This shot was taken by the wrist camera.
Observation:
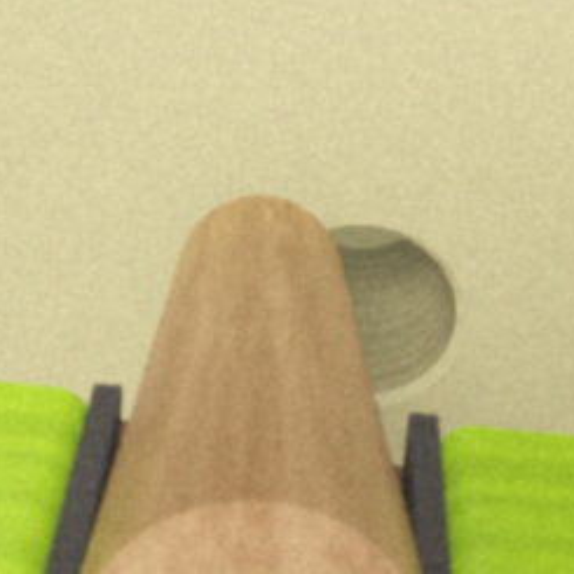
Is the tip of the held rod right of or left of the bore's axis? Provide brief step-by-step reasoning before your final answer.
Tip at (259, 275), bore at (361, 317)
Gap along the axis ≈ 2.9 mm
Pushed straight in, it lands at (261, 256)
Its miss has a component of 102.6 px left
Scale that way ≈ 11.88 px/mm
Offset = 102.6 / 11.88 = 8.6 mm
Answer: Left
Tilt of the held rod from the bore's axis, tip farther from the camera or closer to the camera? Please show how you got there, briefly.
If it were straight, the held rod would be seen about 31° from end-on
It's seen about 10° from end-on
Its rear end leans 31 - 10 = 21° closer to the camera, so its tip points farther from the camera
Answer: Farther
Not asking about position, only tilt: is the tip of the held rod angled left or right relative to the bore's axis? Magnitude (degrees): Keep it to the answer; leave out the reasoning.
Left, 2°
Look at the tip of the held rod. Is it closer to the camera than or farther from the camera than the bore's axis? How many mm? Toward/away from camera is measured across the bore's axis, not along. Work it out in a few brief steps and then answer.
Tip at (259, 275), bore at (361, 317)
Gap along the axis ≈ 2.9 mm
Pushed straight in, it lands at (261, 256)
Its miss has a component of 55.3 px closer to the camera
Scale that way ≈ 10.46 px/mm
Offset = 55.3 / 10.46 = 5.3 mm
Answer: Closer, 5.3 mm
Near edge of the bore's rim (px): (366, 233)
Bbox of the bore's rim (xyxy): [265, 232, 456, 399]
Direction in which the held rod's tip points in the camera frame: [-0.01, 0.07, 1.00]
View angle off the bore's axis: 32°
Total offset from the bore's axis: 10.1 mm
